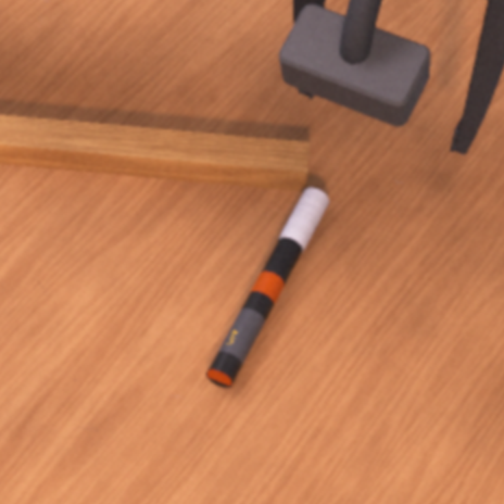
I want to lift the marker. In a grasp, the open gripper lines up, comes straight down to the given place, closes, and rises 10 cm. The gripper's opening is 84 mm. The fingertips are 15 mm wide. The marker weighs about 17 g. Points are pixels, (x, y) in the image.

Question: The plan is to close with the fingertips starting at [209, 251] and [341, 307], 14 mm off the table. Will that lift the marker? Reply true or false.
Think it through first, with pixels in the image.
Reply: Way in: clear.
The fingers overlap it by 2 mm from their tips.
They meet a corner or a slope.
That's too steep for friction to hold.
Answer: false
